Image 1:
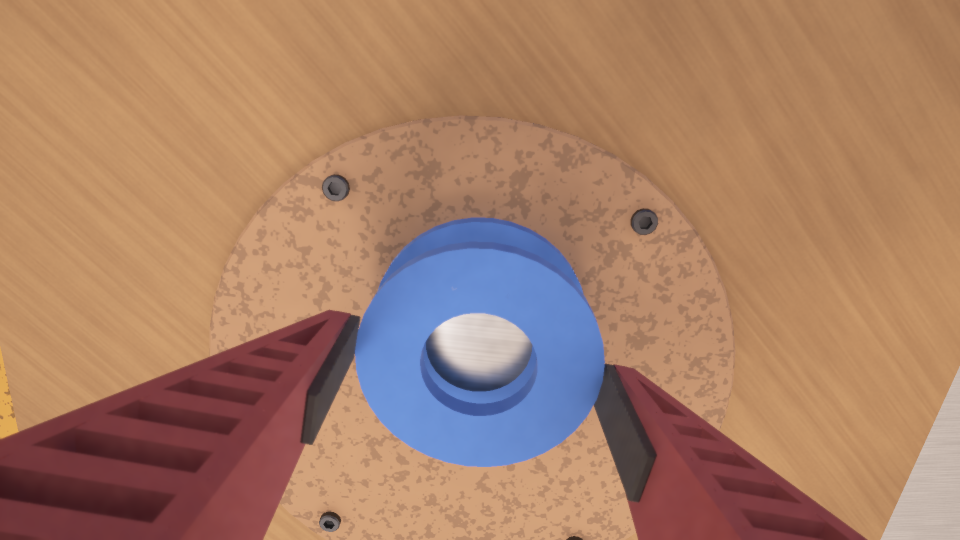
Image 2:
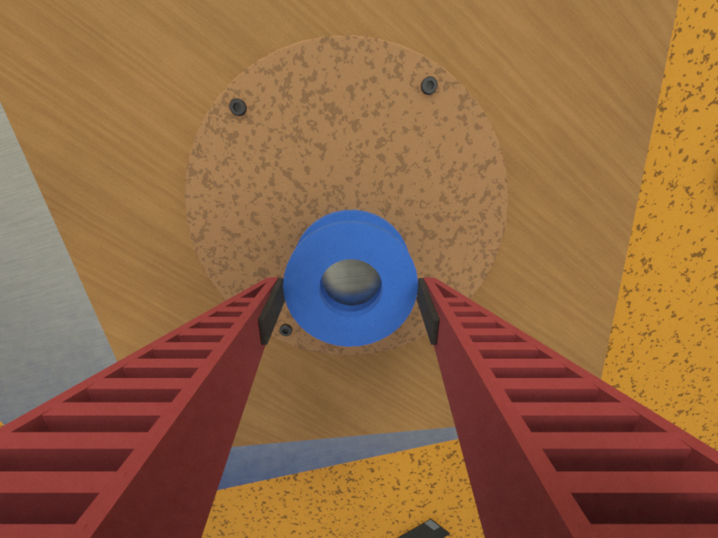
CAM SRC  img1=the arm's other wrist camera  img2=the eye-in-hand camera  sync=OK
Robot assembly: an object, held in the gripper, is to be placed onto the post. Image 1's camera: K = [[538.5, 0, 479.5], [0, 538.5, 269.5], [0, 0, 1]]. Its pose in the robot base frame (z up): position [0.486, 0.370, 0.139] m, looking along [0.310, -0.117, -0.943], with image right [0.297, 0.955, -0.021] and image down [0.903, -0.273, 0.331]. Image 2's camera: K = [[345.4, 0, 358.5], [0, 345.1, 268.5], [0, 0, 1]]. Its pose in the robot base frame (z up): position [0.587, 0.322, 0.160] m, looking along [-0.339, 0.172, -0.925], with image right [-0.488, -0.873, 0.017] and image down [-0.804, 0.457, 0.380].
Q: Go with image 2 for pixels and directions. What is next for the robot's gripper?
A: It's lined up and straight, so slide it straight on.
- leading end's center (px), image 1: x=479, y=355
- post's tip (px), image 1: x=478, y=345
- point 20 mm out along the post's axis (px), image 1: x=476, y=395
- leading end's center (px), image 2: x=350, y=284
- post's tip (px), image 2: x=351, y=279
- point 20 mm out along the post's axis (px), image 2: x=351, y=303
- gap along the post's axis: 4 mm
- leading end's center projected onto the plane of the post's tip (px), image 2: x=350, y=279
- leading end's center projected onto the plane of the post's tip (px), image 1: x=480, y=345
